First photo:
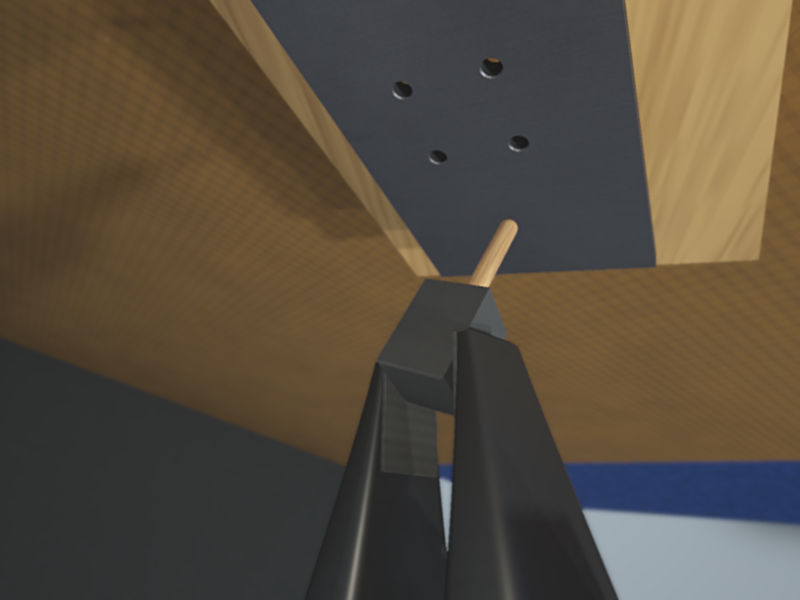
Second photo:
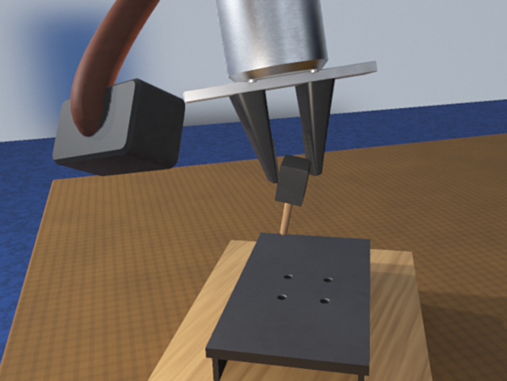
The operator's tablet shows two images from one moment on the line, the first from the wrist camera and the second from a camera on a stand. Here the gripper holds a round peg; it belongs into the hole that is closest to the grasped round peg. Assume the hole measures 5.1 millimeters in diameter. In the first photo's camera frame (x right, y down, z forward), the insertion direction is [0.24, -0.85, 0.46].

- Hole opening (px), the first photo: [518, 143]
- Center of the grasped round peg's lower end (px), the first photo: [511, 222]
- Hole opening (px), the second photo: [288, 276]
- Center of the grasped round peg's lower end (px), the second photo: [283, 234]
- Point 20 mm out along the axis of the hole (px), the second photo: [287, 247]
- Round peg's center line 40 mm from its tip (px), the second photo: [293, 177]
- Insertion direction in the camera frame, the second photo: [0.03, 0.94, 0.33]
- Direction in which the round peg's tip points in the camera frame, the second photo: [-0.12, 0.85, 0.51]
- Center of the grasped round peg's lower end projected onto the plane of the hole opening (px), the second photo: [283, 277]
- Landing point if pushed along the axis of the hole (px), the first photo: [526, 138]

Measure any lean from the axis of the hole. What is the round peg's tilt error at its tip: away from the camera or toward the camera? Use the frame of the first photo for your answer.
The tip is off by 5° away from the camera.

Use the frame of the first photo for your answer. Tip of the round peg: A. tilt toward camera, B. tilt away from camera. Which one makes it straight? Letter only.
A

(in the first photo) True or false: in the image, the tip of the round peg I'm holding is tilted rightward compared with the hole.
True

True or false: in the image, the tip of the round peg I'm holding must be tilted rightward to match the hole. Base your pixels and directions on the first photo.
False

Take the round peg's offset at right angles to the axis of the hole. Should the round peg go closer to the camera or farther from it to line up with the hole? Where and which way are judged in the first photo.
Farther

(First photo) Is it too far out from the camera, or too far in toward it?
Too far in toward the camera, 2 mm.
